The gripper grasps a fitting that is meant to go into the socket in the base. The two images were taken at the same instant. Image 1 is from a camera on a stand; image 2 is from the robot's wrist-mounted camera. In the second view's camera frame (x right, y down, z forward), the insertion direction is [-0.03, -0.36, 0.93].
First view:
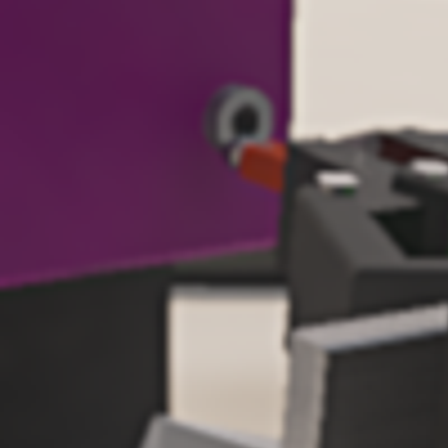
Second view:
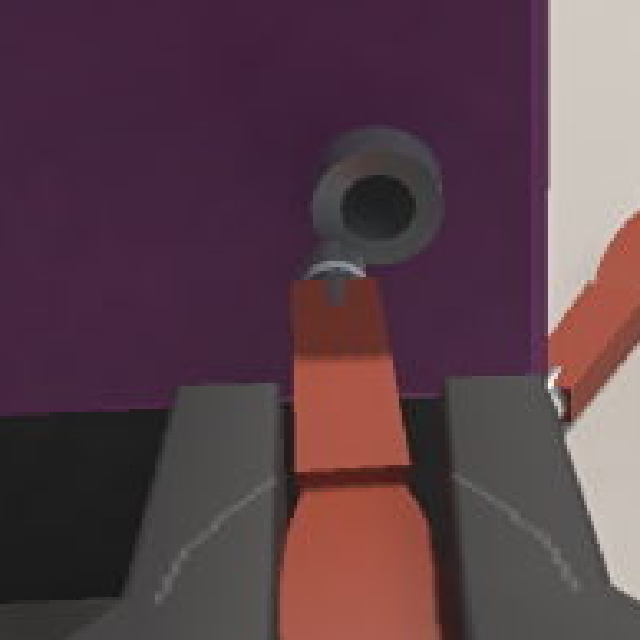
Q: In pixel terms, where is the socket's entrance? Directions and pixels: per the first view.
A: [245, 122]

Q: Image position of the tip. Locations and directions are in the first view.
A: [229, 149]

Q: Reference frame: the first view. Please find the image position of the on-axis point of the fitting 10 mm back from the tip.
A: [277, 166]

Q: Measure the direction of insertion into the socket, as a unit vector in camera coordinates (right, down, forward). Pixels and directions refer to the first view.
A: [-0.75, -0.20, 0.63]

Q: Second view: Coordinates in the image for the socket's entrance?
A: [378, 207]

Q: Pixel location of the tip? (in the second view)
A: [330, 256]

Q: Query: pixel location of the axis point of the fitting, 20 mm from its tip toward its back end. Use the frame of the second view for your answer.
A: [348, 446]

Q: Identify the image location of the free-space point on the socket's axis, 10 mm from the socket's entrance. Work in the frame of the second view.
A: [384, 285]

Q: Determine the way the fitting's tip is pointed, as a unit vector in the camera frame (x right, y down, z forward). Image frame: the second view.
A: [-0.07, -0.43, 0.90]

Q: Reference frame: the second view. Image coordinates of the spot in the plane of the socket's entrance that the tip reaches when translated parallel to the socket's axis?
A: [330, 250]

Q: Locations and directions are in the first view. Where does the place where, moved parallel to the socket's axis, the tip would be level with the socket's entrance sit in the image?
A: [225, 148]

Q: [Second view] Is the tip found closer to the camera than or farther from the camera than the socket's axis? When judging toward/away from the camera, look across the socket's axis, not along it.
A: farther

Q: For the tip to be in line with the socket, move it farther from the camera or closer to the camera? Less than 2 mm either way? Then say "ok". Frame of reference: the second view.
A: closer

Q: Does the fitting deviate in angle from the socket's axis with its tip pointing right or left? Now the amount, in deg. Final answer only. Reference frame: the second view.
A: 1.7° left

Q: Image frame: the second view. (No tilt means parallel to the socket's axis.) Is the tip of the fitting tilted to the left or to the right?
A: The tip is tilted to the left.

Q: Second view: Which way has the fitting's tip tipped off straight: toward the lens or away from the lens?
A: Toward the lens, by 4.1°.

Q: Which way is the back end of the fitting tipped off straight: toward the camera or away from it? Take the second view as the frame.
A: The back end is tipped away from the camera.

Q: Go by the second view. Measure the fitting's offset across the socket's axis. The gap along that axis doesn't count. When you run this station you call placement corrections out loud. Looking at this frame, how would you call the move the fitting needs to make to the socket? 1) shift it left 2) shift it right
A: 2
